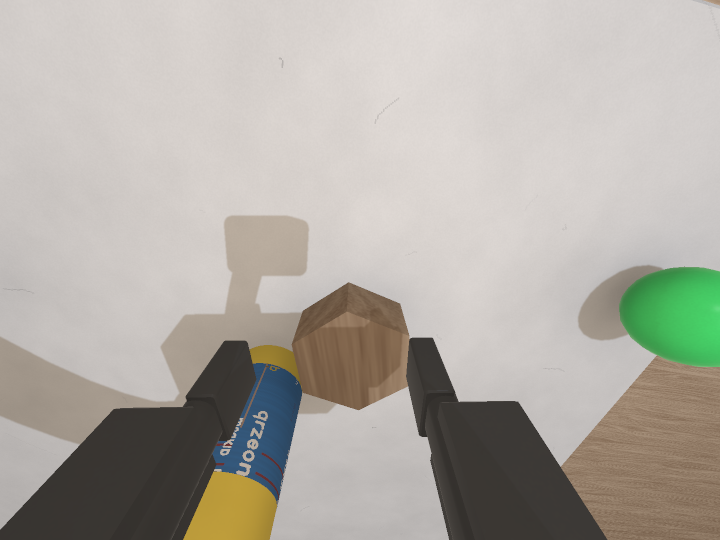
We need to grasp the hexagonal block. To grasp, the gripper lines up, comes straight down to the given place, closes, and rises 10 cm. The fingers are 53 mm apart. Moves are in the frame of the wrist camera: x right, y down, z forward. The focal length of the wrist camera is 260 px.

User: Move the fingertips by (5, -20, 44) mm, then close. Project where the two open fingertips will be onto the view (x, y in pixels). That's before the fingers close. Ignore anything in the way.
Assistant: (298, 292) and (402, 290)

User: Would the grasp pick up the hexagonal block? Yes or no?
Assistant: No

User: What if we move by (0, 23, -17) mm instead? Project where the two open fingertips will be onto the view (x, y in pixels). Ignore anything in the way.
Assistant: (227, 466) and (418, 462)

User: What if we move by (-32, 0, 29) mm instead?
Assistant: (207, 338) and (324, 336)
